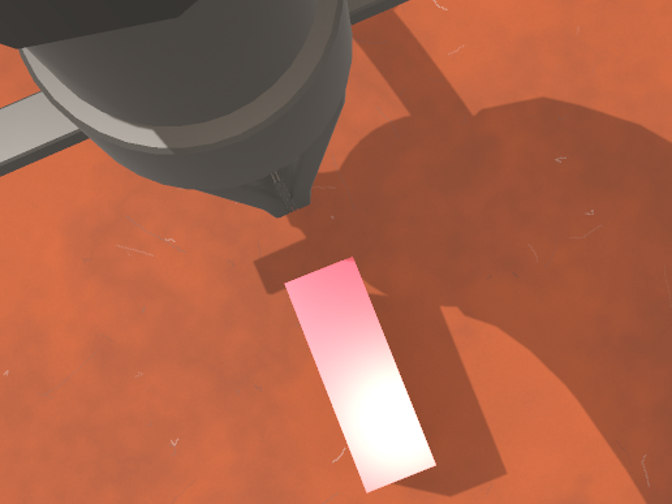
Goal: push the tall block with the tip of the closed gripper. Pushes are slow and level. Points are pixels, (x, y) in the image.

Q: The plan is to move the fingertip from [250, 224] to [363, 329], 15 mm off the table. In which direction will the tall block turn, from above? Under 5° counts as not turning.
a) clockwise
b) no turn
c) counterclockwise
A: a
